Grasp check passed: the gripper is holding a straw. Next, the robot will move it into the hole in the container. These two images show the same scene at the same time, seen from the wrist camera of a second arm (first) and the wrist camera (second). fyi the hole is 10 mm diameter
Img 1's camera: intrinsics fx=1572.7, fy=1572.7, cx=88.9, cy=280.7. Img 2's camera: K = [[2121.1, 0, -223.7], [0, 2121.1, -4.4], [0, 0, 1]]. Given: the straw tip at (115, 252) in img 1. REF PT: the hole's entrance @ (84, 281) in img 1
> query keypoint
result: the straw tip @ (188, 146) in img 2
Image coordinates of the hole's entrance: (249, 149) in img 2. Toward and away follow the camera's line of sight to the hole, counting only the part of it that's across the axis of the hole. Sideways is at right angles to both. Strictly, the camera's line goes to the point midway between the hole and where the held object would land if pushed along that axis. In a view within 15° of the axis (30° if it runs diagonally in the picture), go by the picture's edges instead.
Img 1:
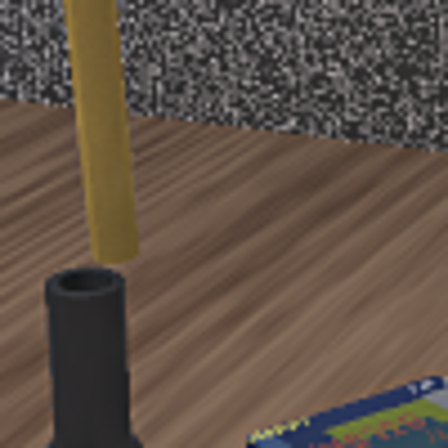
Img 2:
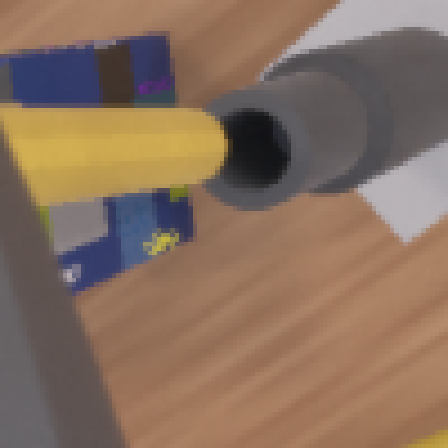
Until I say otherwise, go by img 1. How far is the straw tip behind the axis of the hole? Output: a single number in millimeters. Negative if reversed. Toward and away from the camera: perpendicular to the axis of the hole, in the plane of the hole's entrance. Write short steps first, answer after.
Img 1: leading end at (115, 252), hole at (84, 281)
Img 2: leading end at (188, 146), hole at (249, 149)
Let g be the gap along the axis, d the offset away from img 1's camera, and s the offset to the right in img 1
s ≈ 5.9 mm
In img 1 it looks 5.0 mm out along the axis: 0.93 g + 0.37 d = 5.0
In img 2 it looks -2.9 mm across the axis (down is positive): 0.73 d - 0.69 s = -2.9
Solving: g = 4.7 mm, d = 1.6 mm
Answer: 1.6
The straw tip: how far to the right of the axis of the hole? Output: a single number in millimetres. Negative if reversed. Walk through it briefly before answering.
Leading end at (115, 252), hole at (84, 281)
Gap along the axis ≈ 4.8 mm
Pushed straight in, it lands at (116, 276)
Its miss has a component of 32.4 px to the right
Scale that way ≈ 5.47 px/mm
Offset = 32.4 / 5.47 = 5.9 mm
Answer: 5.9
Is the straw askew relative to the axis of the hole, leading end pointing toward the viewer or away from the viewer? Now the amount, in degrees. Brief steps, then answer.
If it were straight, the straw would be seen about 69° from end-on
It's seen about 62° from end-on
Its tail end leans 69 - 62 = 7° toward the viewer, so its leading end points away from the viewer
Answer: Away, 7°
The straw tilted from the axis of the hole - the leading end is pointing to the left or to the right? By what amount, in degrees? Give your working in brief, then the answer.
Leading end at (115, 252)
30 mm back along its center line: (100, 99)
If it were straight, that would be at (108, 92)
The difference has a component of 8.8 px to the left
At about 5.74 px/mm, that's 8.8 / 5.74 = 1.5 mm
Its tail end leans asin(1.5 / 30) = 3° that way, so its leading end points to the right
Answer: Right, 3°
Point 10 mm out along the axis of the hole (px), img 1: (81, 230)
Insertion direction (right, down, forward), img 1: [0.05, 0.93, 0.37]
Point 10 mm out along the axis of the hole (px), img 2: (226, 158)
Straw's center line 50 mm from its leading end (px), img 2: (82, 153)
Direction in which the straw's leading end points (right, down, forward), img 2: [0.38, 0.05, 0.92]
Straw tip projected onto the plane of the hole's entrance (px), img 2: (199, 142)
